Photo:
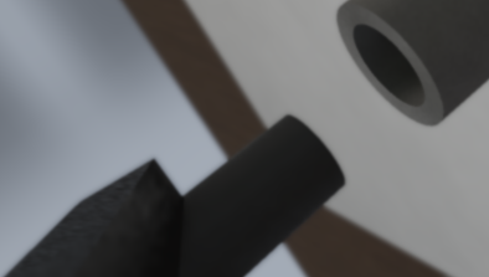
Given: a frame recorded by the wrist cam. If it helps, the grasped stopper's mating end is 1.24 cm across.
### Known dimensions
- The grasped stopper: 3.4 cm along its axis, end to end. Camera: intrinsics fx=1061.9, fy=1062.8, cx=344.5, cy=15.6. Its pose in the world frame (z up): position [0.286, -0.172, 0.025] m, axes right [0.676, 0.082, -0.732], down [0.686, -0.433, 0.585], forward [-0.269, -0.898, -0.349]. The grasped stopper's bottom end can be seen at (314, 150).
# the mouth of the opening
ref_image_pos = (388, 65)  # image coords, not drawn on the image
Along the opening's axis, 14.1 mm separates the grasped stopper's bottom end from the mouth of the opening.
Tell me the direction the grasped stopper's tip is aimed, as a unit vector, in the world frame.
[0.00, 0.00, -1.00]
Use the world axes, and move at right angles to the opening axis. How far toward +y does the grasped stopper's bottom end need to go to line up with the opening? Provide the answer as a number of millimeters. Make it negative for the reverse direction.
2.5
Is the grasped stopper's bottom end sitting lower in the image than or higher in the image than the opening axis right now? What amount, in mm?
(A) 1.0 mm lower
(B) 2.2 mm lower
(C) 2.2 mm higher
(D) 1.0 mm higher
B
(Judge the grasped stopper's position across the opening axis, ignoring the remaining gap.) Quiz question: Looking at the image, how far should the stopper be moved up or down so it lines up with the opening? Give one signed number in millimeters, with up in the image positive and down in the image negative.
+2.2 mm
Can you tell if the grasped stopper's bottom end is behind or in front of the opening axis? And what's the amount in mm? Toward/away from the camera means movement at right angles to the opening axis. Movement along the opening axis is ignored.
2.1 mm behind
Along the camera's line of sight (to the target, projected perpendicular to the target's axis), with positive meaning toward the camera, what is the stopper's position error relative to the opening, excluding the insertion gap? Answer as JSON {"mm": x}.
{"mm": -2.1}
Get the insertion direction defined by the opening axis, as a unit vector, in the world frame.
[0.00, 0.00, -1.00]
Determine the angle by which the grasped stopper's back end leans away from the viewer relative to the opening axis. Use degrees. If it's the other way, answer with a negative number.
0
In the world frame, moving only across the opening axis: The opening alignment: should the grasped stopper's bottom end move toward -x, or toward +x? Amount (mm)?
1.7 mm -x
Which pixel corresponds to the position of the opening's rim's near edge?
(402, 53)
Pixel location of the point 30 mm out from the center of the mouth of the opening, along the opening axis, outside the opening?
(206, 217)
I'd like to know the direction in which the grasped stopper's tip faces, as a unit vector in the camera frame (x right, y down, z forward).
[0.73, -0.58, 0.35]
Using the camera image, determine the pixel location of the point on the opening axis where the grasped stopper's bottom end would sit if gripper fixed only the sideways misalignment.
(306, 134)
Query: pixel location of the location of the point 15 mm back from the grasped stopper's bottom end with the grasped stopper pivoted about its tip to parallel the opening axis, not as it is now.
(222, 228)
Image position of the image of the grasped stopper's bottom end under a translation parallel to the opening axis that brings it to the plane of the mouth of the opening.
(395, 82)
